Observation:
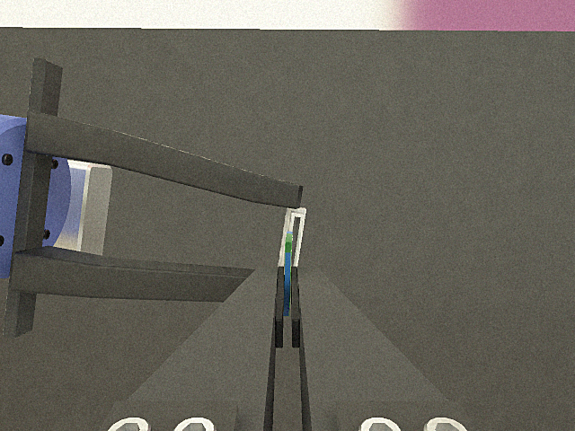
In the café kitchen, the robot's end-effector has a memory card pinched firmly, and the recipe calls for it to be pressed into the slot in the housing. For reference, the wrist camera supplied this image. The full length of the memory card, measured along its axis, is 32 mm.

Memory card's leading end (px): (288, 262)
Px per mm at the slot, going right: 2.5
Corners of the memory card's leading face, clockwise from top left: (286, 231), (292, 231), (290, 293), (285, 293)
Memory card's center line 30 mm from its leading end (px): (287, 278)
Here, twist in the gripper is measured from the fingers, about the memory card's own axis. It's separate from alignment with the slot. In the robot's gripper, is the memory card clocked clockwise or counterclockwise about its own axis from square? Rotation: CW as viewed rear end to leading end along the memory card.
Clockwise
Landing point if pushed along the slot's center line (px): (288, 260)
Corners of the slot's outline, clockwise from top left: (294, 216), (300, 217), (291, 277), (285, 277)
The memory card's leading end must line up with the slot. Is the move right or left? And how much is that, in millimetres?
Right, 1.8 mm
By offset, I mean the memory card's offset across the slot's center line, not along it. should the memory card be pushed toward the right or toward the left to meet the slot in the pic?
toward the right
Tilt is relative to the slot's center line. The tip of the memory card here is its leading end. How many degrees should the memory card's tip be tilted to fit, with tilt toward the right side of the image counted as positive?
-3°
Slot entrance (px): (293, 247)
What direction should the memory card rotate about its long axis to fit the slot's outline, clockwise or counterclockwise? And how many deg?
Clockwise, 7 degrees
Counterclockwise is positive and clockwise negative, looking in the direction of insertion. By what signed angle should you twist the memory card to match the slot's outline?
-7°
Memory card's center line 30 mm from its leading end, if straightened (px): (291, 278)
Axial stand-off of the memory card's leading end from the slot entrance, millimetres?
Unclear from nearly end-on: roughly 0 to 19 mm. A look from the side would help.
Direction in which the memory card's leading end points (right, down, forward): [0.02, -0.07, 1.00]
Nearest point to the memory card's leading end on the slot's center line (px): (293, 249)
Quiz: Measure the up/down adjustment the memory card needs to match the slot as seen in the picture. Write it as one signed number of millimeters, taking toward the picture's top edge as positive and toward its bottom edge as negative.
+5.1 mm
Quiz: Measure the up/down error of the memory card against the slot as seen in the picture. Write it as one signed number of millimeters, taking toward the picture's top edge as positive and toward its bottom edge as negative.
-5.1 mm
